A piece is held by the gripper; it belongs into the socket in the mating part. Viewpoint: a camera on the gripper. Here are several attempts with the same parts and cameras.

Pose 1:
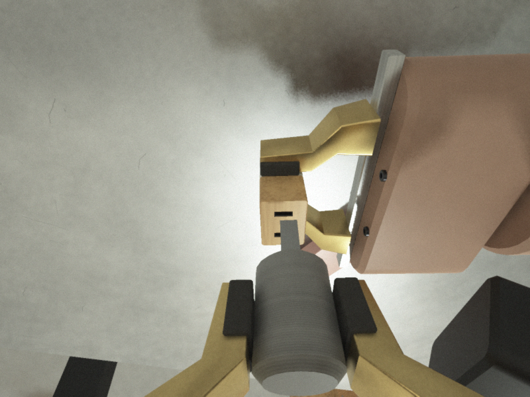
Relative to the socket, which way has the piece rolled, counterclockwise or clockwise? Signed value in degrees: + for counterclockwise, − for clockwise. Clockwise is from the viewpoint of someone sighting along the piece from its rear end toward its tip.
1.7
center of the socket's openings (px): (283, 224)

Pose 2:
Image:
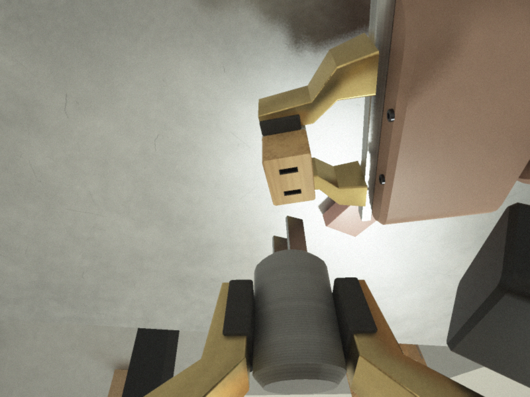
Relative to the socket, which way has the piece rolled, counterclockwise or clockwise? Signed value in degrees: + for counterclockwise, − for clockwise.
-32.6
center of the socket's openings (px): (290, 182)

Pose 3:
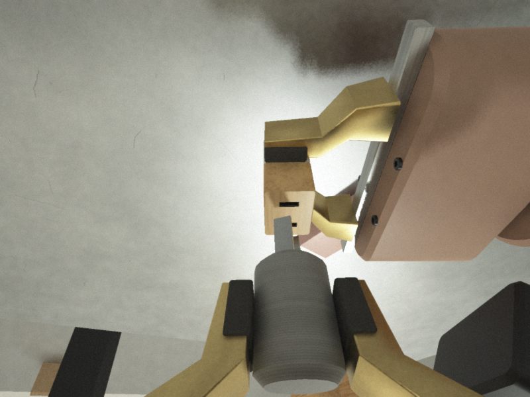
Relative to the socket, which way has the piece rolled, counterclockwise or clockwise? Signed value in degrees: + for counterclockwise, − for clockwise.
17.0
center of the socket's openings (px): (288, 215)

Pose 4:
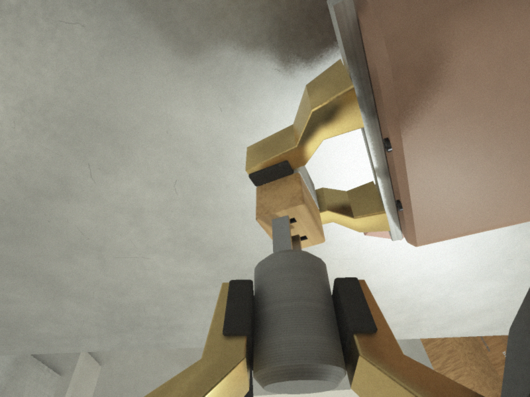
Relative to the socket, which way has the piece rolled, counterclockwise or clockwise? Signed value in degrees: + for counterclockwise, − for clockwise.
-2.9
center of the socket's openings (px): (292, 231)

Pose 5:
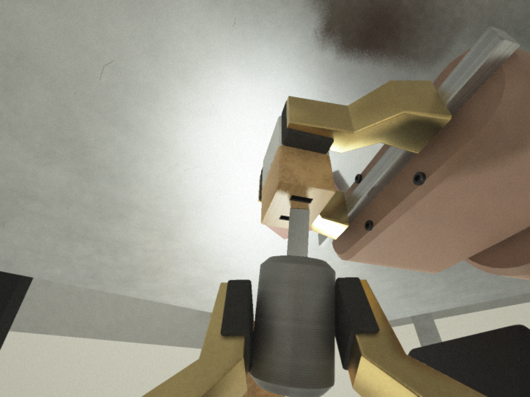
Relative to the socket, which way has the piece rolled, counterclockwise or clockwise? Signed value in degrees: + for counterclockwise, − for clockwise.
20.6
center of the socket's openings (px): (295, 209)

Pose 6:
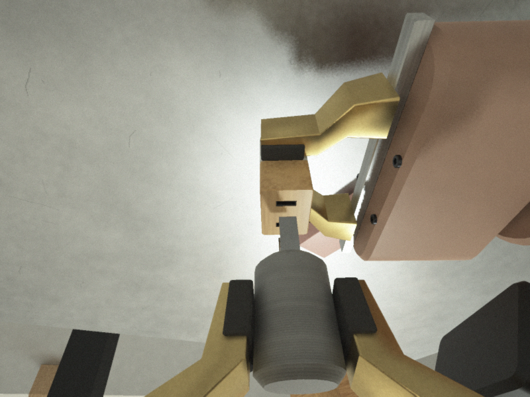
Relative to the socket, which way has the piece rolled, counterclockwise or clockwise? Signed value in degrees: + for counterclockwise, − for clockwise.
0.0
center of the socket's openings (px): (285, 214)

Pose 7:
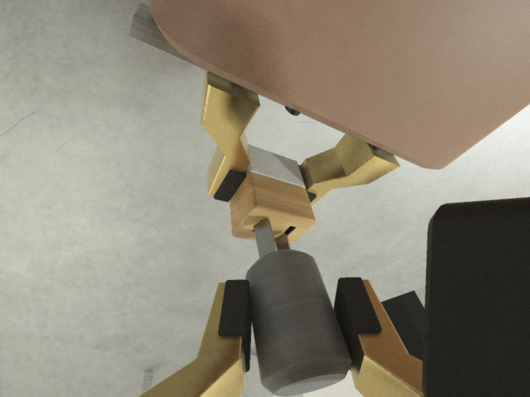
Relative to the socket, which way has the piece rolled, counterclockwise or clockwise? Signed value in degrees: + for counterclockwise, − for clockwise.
-27.8
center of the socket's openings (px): (274, 229)

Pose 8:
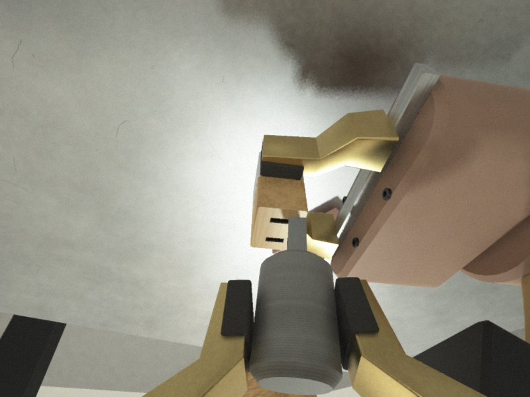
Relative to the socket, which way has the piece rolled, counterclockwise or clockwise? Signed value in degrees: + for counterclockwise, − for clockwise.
8.8
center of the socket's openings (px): (277, 230)
